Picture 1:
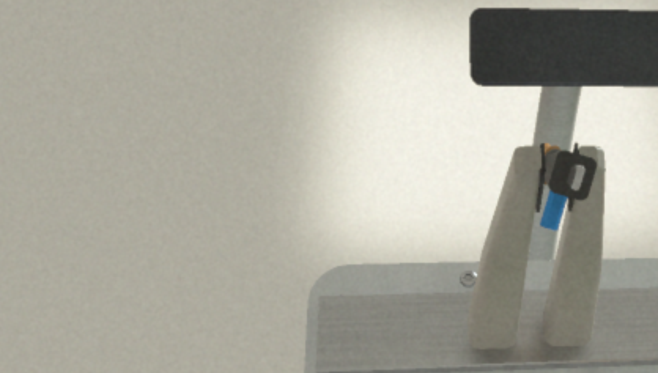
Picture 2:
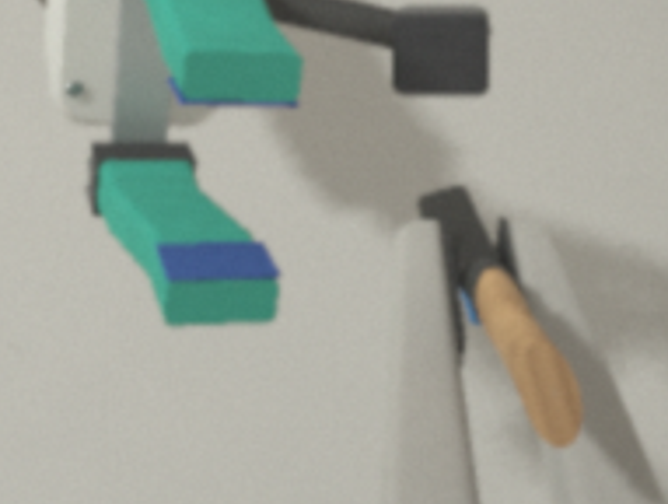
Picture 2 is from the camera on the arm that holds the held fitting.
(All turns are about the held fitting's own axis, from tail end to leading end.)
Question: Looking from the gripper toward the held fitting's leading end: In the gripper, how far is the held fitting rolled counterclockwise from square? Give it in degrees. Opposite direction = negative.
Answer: 16.7

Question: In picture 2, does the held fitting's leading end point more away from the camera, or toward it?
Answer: Away

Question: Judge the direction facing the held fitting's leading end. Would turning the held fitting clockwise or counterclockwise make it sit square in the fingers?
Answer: Counterclockwise
